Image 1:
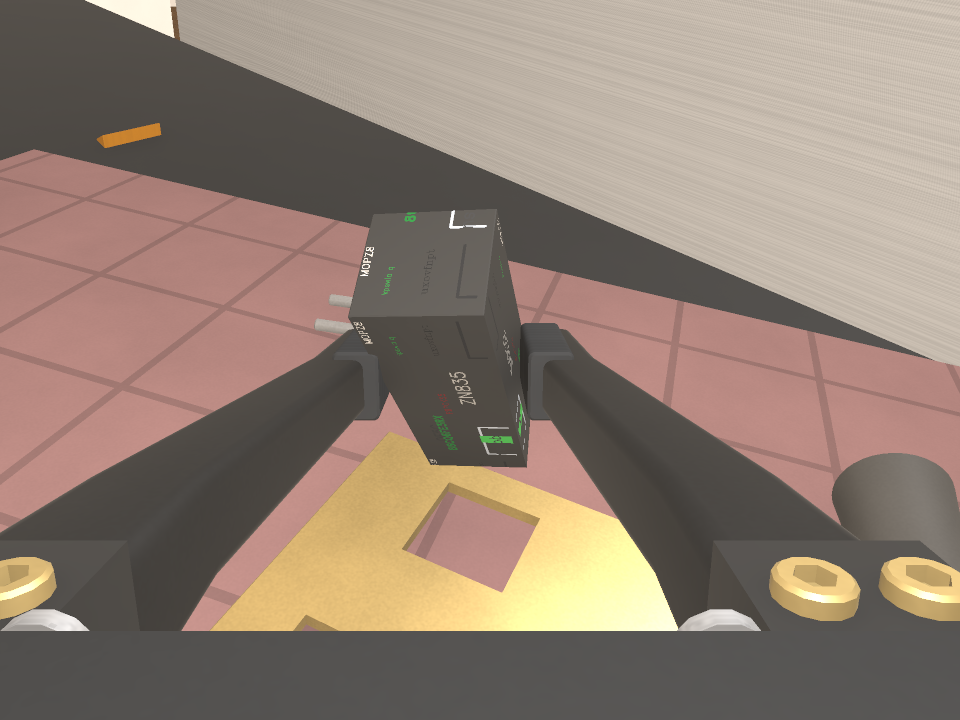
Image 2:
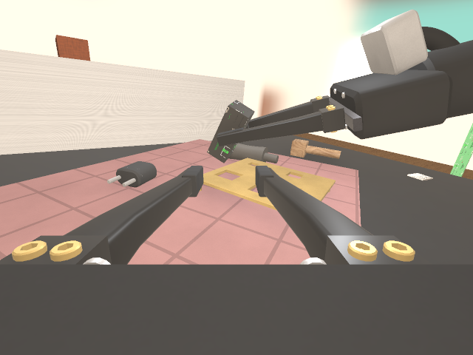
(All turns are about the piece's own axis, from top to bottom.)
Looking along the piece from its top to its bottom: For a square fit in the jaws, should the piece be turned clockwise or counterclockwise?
counterclockwise
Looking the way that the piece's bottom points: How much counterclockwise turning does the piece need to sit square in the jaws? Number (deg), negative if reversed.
6
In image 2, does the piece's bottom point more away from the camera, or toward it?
away
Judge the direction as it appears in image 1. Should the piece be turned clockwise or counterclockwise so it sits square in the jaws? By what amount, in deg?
6° counterclockwise
